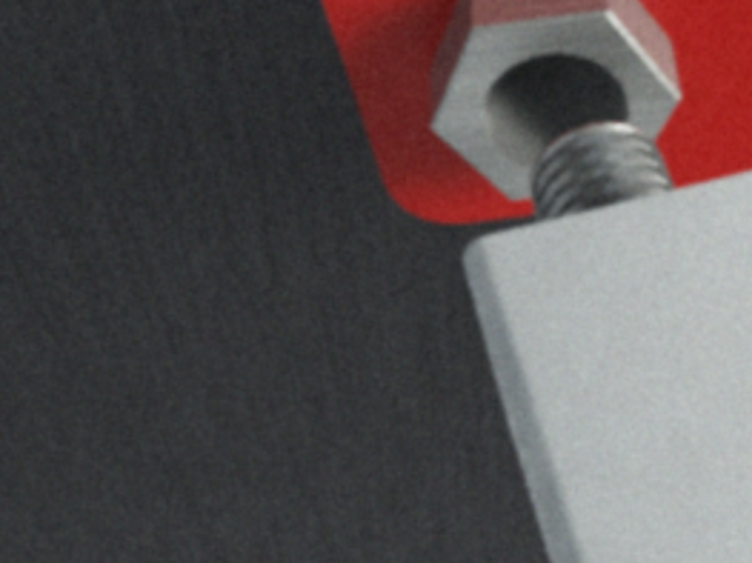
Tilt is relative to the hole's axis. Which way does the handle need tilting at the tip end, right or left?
Right

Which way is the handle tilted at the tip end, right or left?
Left

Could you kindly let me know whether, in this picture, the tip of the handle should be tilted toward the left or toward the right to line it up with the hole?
The tip should be tilted toward the right.

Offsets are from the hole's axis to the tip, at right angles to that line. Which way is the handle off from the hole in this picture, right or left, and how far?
Right, 3.6 mm
